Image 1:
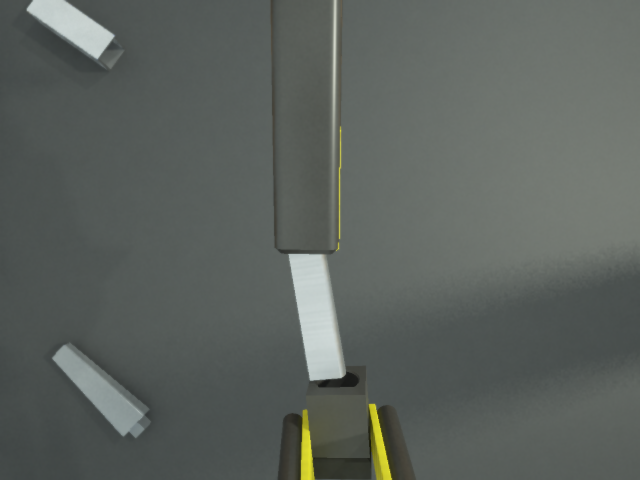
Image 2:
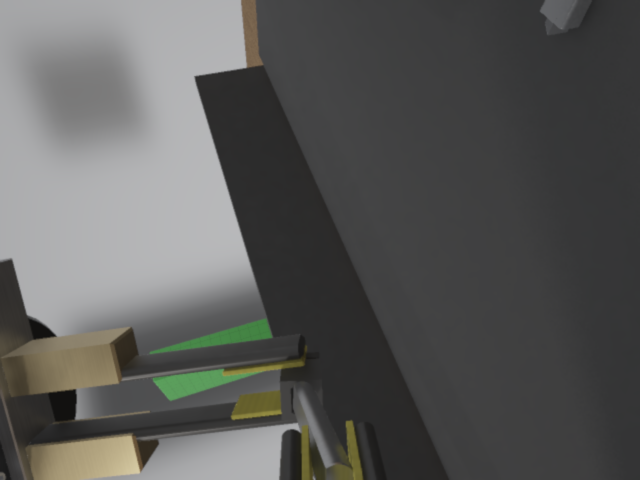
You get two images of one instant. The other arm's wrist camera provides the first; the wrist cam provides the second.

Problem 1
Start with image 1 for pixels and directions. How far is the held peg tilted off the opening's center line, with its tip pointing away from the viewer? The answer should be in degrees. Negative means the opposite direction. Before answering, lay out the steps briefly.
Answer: If it were straight, the held peg would be seen about 62° from end-on
It's seen about 72° from end-on
Its rear end leans 72 - 62 = 10° away from the viewer, so its tip points toward the viewer
Answer: -10

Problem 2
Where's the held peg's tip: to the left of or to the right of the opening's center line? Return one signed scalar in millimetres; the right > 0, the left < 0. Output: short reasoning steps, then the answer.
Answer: Tip at [327, 376], opening at [337, 379]
Gap along the axis ≈ 1.0 mm
Pushed straight in, it lands at [328, 380]
Its miss has a component of 9.4 px to the left
Scale that way ≈ 3.97 px/mm
Offset = 9.4 / 3.97 = 2.4 mm
Answer: -2.4

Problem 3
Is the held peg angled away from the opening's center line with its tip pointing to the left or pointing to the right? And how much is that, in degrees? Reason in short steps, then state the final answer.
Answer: Tip at [327, 376]
20 mm back along its center line: [314, 298]
If it were straight, that would be at [321, 300]
The difference has a component of 6.7 px to the left
At about 4.04 px/mm, that's 6.7 / 4.04 = 1.7 mm
Its rear end leans asin(1.7 / 20) = 5° that way, so its tip points to the right
Answer: right, 5 degrees

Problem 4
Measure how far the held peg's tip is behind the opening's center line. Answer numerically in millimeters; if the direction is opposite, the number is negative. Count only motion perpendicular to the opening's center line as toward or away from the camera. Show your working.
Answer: Image 1: tip at [327, 376], opening at [337, 379]
Image 2: tip at [301, 395], opening at [301, 400]
Let g be the gap along the axis, d the offset away from image 1's camera, and s the offset to the right in image 1
s ≈ -2.4 mm
In image 1 it looks 1.0 mm out along the axis: 0.88 g + 0.48 d + 0.01 s = 1.0
In image 2 it looks -0.1 mm across the axis (right is positive): 0.99 d + 0.16 s = -0.1
Solving: g = 1.0 mm, d = 0.3 mm
Answer: 0.3

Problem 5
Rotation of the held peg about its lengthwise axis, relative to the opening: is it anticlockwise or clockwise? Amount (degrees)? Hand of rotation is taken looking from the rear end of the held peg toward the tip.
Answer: clockwise, 5 degrees
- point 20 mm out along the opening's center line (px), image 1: [331, 304]
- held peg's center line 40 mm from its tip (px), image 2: [326, 458]
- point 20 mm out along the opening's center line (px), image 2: [301, 435]
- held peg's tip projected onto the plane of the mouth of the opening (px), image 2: [301, 393]

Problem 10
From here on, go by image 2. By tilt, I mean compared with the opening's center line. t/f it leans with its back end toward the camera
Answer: true

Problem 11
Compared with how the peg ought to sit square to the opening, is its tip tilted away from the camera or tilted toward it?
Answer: Away from the camera
